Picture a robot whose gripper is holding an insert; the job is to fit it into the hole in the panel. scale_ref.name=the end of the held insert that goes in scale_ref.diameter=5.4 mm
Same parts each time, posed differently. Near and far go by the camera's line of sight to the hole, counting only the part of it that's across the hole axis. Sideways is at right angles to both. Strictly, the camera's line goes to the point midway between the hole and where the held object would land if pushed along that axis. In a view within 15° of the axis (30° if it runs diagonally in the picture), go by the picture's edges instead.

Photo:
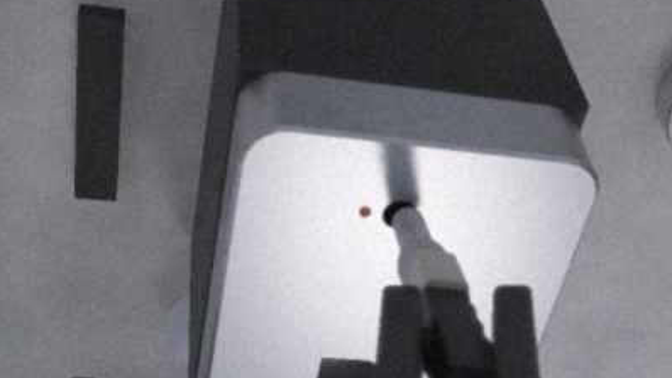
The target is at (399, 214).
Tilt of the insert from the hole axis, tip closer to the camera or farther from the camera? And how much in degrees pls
Farther, 20 degrees

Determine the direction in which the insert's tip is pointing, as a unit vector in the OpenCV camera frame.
[-0.15, -0.34, 0.93]

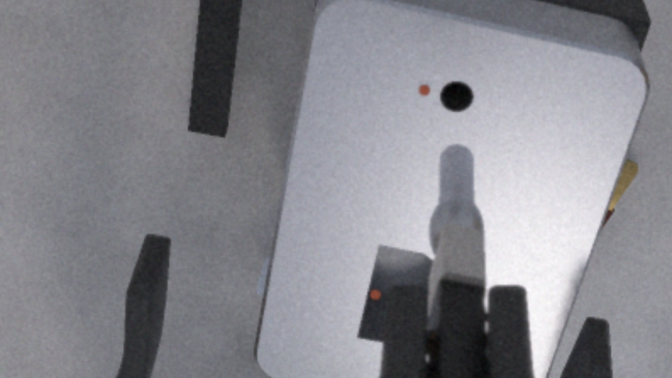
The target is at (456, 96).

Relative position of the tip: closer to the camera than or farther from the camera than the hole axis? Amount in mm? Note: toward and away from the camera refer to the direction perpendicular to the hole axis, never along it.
0.0 mm

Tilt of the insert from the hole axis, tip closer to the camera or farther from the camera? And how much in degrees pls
0 degrees

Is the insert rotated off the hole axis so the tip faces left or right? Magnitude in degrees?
0 degrees

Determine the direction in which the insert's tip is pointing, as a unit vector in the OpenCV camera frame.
[0.00, -0.55, 0.83]

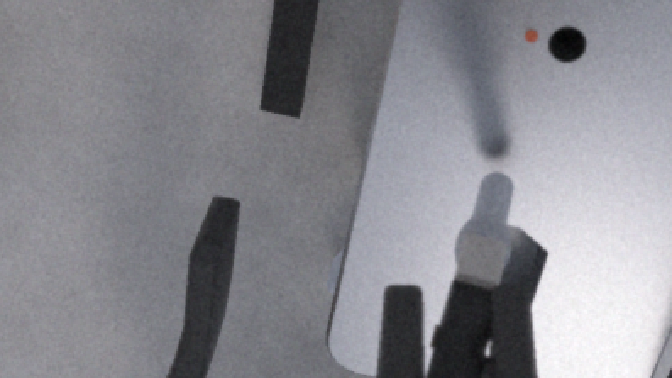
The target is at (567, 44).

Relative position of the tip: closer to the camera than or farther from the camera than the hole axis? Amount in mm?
Farther, 21.6 mm

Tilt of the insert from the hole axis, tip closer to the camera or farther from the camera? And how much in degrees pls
Farther, 3 degrees

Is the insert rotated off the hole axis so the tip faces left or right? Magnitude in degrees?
Right, 4 degrees

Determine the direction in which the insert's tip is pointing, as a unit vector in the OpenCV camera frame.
[0.12, -0.46, 0.88]

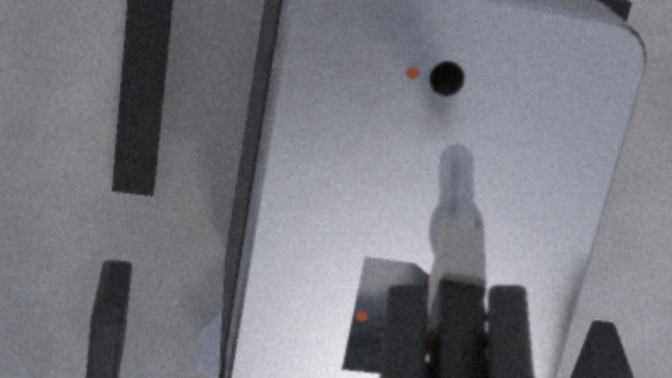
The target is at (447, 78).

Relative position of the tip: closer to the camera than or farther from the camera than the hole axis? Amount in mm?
Farther, 9.4 mm

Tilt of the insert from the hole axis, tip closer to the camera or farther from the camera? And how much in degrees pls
Closer, 4 degrees

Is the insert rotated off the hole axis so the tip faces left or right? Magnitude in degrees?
Right, 11 degrees

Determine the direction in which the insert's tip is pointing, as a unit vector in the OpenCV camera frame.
[0.00, -0.55, 0.83]

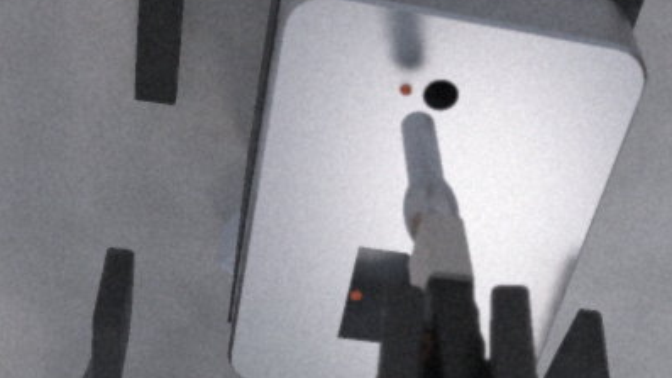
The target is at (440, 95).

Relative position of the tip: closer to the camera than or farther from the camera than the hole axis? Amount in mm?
Closer, 0.6 mm

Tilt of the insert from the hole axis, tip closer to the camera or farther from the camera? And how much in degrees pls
Closer, 1 degree

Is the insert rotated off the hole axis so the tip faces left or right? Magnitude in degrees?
Left, 2 degrees

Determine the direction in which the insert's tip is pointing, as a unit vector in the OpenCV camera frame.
[-0.11, -0.66, 0.74]

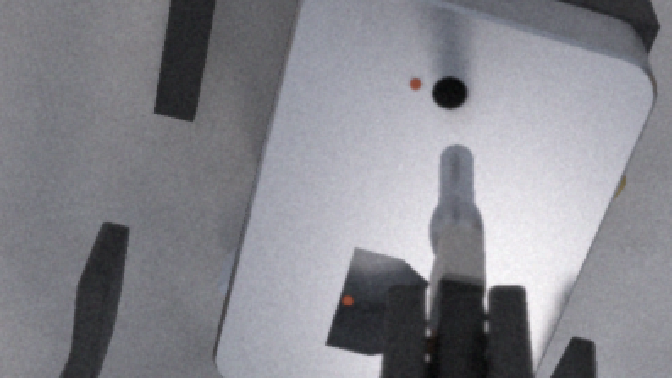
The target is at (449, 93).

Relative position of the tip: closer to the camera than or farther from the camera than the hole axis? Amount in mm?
Farther, 7.0 mm

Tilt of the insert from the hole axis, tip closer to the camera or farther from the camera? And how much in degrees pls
0 degrees

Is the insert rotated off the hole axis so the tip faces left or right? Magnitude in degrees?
0 degrees

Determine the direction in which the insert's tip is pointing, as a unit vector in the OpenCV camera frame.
[0.00, -0.55, 0.83]
